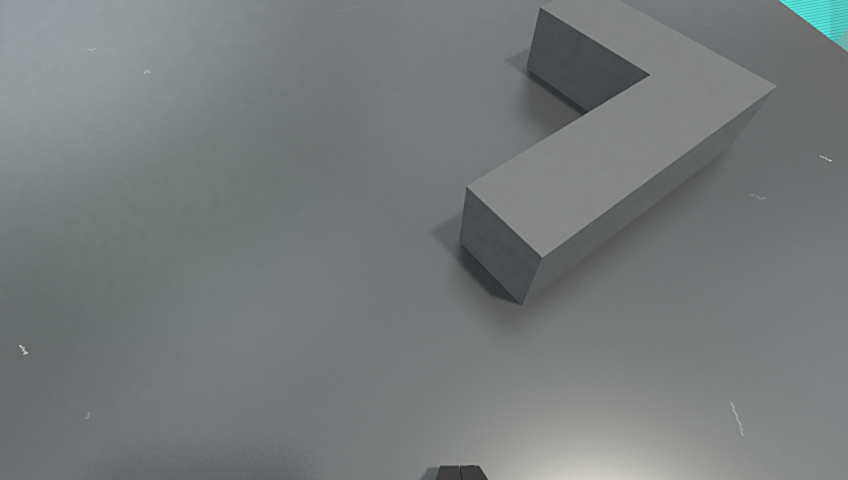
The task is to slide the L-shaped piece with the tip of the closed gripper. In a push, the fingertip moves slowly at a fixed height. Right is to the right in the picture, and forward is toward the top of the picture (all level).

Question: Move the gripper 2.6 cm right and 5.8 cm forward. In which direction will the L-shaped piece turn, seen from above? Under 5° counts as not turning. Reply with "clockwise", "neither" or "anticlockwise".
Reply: neither

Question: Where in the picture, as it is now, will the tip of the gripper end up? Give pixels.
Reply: (535, 264)
